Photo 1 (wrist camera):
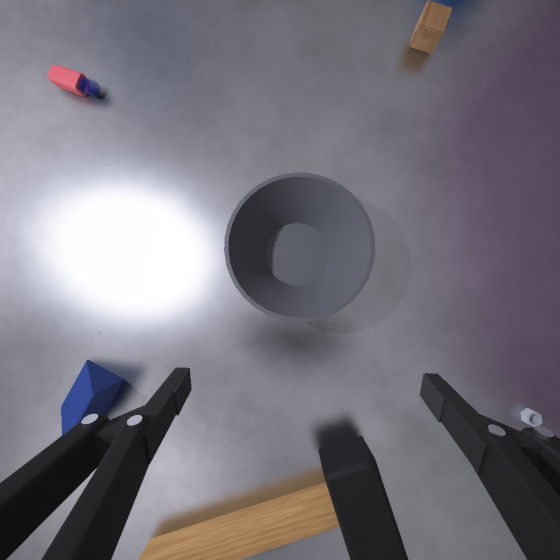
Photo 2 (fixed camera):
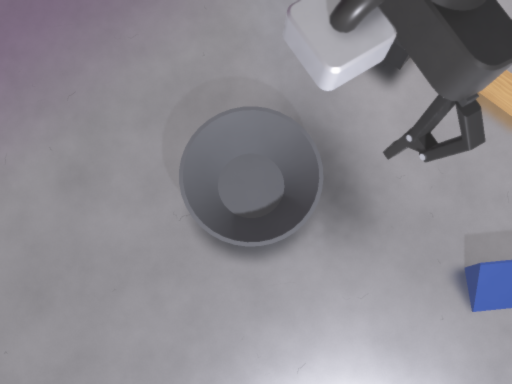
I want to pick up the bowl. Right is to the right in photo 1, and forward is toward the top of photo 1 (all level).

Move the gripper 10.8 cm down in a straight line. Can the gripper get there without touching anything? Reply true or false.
true
